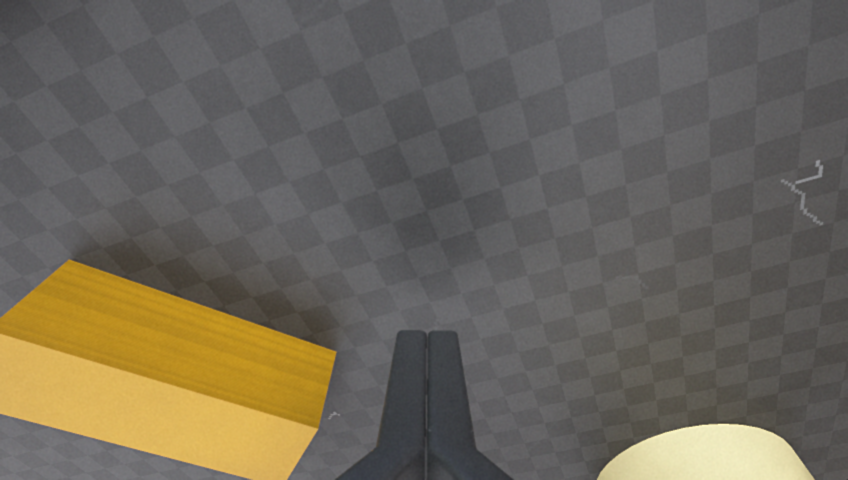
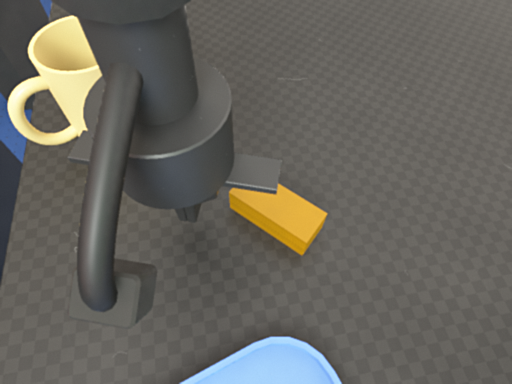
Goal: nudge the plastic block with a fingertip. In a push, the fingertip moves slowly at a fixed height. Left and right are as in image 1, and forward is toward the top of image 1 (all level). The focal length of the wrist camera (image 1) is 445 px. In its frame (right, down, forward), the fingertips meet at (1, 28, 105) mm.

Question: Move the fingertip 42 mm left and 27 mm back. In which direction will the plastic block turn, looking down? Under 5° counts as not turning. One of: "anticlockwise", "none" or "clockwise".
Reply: clockwise

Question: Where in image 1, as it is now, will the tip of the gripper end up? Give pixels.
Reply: (270, 426)

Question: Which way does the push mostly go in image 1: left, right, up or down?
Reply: left
